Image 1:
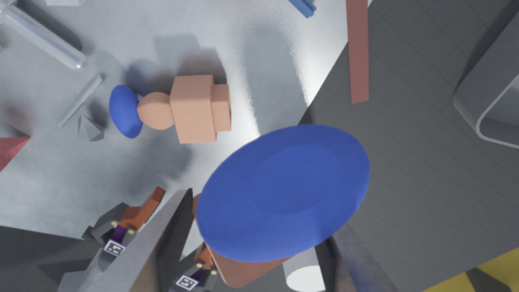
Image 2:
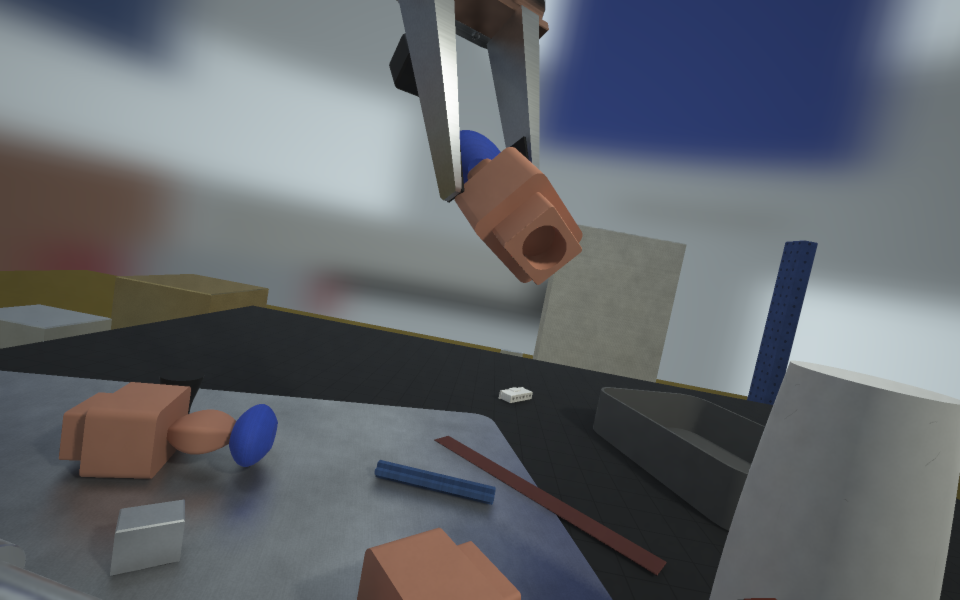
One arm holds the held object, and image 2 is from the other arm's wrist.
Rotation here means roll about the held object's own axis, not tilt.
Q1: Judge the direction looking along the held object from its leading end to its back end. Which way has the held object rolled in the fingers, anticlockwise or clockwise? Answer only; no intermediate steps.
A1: clockwise

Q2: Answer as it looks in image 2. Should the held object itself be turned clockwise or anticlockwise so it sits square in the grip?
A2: anticlockwise

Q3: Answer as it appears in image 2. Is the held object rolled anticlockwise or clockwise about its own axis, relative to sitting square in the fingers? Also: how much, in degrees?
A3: clockwise, 28.9 degrees
